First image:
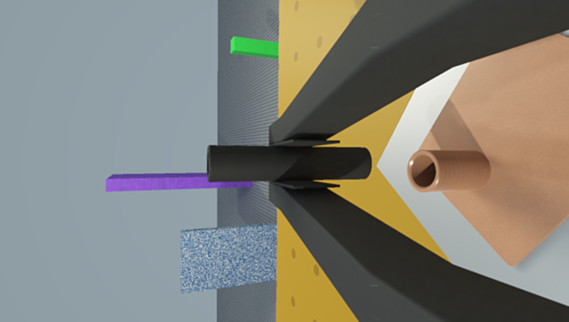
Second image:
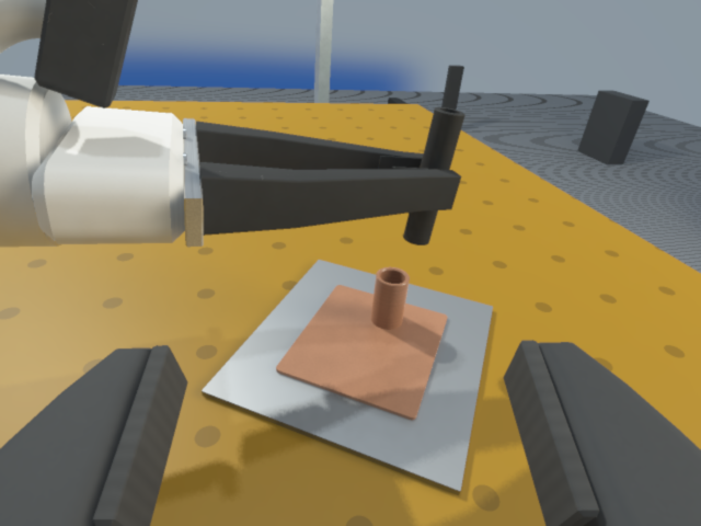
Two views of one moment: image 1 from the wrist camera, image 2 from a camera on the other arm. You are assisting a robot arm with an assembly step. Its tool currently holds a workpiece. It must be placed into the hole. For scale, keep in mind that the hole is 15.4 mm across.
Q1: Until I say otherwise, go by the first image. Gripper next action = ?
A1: Tilt the workpiece's tail end 5° nearer to the camera, pivoting on its tip. Shift the workpiece 4.1 mm toward the bottom of the picture and 9.1 mm nearer to the camera. Then slide it straight in.
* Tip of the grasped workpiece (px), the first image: (363,163)
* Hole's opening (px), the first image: (421,171)
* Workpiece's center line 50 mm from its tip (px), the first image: (258,163)
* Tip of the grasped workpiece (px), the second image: (416,239)
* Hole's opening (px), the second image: (392,275)
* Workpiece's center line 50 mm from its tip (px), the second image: (438,153)
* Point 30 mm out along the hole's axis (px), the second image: (399,231)
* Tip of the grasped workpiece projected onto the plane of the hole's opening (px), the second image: (409,277)
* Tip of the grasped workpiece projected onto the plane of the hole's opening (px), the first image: (407,162)
